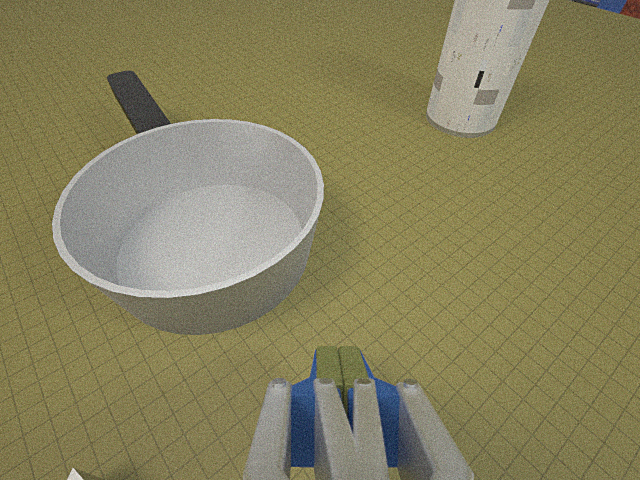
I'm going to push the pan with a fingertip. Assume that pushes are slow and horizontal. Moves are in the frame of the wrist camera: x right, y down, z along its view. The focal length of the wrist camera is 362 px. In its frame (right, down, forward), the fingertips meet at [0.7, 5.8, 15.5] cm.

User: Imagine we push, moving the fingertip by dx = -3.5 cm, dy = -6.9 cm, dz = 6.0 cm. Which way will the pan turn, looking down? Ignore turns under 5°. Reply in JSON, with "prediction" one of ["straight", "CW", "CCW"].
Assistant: {"prediction": "CCW"}

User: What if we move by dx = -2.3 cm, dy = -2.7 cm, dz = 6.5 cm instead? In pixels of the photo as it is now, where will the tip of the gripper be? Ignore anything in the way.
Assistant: [294, 290]

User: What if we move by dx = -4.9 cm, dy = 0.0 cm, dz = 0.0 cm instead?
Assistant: [222, 375]

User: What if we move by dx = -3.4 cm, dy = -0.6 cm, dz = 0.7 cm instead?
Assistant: [259, 356]

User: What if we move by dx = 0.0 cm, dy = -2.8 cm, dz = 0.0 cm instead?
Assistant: [337, 311]

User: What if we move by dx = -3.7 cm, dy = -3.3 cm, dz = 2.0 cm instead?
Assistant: [258, 292]

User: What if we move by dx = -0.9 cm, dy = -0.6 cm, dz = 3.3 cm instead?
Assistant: [316, 340]

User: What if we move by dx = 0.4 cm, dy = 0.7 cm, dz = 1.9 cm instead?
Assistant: [343, 375]
